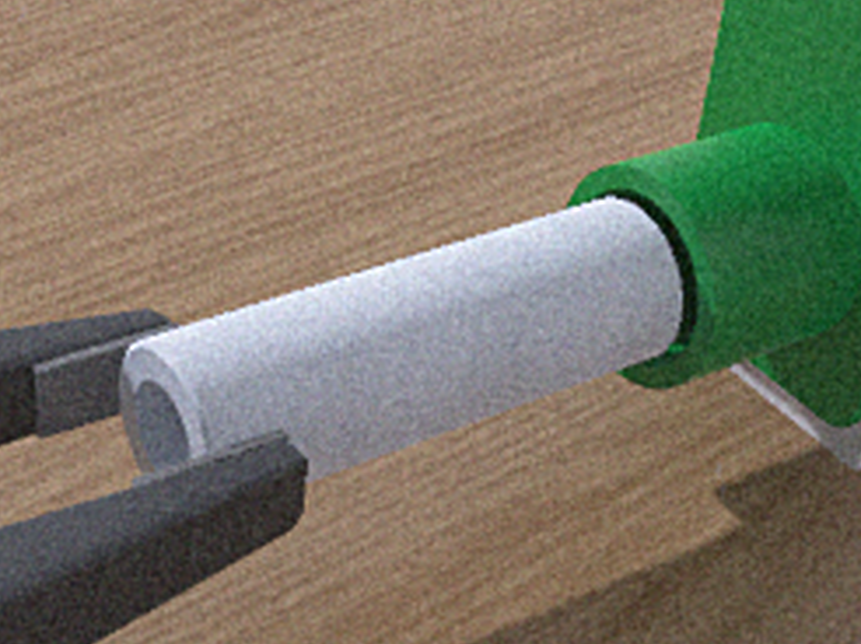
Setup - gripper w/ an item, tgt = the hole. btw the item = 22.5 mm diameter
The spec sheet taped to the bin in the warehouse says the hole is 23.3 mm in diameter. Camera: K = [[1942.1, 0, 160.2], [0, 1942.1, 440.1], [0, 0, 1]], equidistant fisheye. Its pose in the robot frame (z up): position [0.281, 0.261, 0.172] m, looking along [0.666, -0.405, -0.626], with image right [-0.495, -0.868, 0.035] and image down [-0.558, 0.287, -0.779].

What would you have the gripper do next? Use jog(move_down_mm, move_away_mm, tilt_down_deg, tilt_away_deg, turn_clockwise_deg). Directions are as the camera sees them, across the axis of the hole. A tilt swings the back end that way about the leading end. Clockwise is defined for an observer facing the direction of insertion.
jog(0.3, -0.1, 0, 0, 0)

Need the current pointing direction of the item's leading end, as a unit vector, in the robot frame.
[0.00, -1.00, 0.01]

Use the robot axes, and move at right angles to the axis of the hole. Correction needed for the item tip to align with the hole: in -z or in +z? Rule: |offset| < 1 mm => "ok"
ok
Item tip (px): (625, 278)
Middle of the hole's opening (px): (635, 278)
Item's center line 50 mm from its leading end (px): (320, 380)
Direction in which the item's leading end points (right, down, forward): [0.87, -0.29, 0.40]
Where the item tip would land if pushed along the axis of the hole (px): (634, 276)
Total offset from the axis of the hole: 0.4 mm
